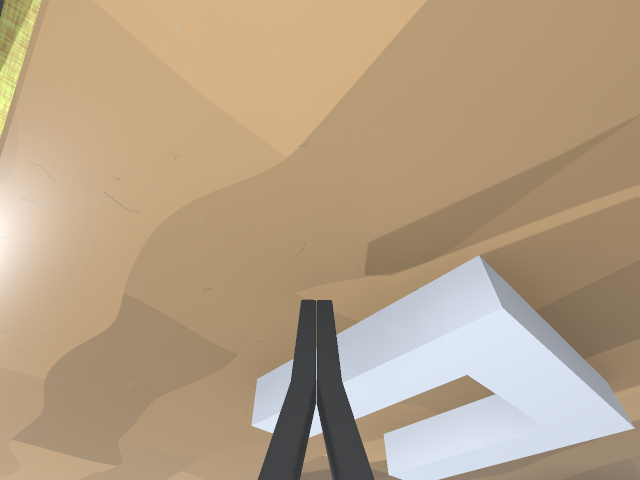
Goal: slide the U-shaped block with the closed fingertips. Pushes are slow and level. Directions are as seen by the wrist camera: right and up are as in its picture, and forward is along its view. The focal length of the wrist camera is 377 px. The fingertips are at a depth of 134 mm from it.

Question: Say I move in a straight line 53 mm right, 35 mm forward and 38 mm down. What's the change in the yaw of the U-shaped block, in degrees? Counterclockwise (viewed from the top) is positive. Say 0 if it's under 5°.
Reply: 0
